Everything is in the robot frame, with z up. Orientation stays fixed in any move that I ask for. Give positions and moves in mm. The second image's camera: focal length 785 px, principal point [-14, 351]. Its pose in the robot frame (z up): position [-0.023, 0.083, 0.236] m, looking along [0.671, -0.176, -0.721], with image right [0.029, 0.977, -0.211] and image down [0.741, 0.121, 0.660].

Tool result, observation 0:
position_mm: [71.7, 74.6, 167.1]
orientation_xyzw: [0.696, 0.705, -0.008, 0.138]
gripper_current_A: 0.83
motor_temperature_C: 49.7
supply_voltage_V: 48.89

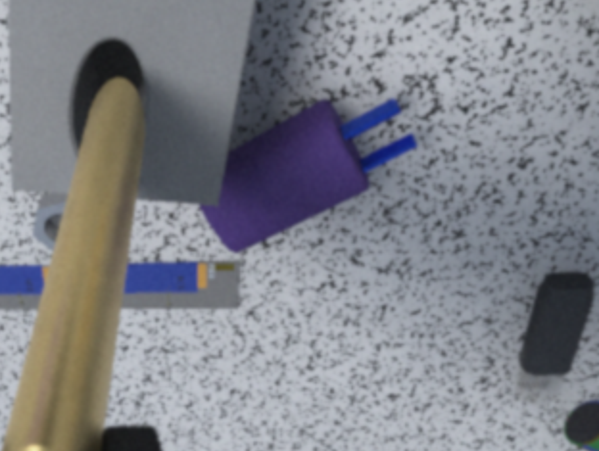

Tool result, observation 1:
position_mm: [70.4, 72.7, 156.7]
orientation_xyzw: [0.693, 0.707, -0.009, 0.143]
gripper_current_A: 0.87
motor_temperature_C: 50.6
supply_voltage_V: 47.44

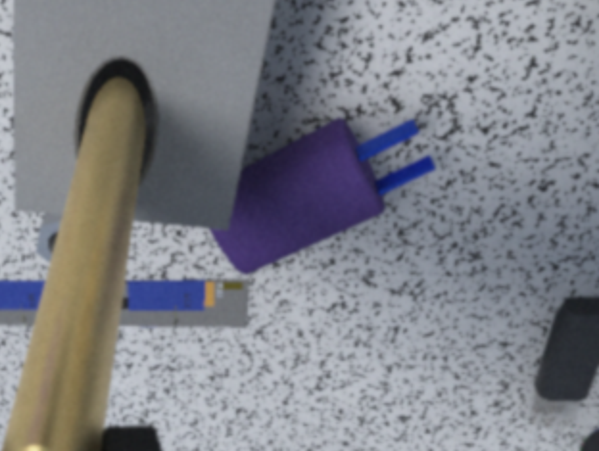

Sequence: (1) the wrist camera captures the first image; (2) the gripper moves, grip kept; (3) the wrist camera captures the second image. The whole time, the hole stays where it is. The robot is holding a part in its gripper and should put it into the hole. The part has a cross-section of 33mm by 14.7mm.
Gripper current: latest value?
0.87 A
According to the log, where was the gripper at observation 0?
[71.7, 74.6, 167.1]
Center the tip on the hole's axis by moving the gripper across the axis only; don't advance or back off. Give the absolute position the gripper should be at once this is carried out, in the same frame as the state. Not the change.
[68.8, 72.8, 156.7]
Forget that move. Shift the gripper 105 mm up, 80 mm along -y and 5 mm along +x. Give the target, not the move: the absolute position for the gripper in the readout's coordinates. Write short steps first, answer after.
Now at [70.4, 72.7, 156.7]
Move by [5.0, -80.0, 105.0]
x: 70.4 + 5.0 = 75.4
y: 72.7 - 80.0 = -7.3
z: 156.7 + 105.0 = 261.7
Answer: [75.4, -7.3, 261.7]
